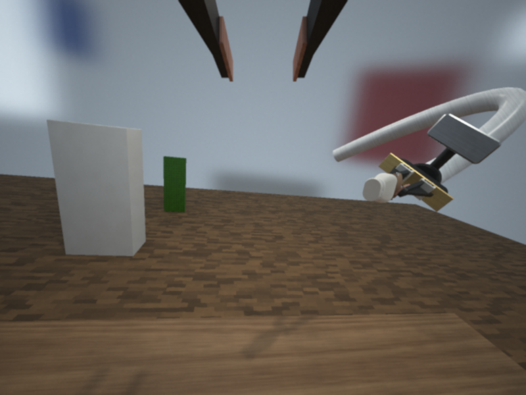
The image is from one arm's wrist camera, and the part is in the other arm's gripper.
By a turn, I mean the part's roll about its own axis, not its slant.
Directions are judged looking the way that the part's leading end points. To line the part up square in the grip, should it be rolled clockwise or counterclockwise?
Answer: Counterclockwise
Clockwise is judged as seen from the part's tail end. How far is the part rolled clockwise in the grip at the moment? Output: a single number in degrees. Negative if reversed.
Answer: +29
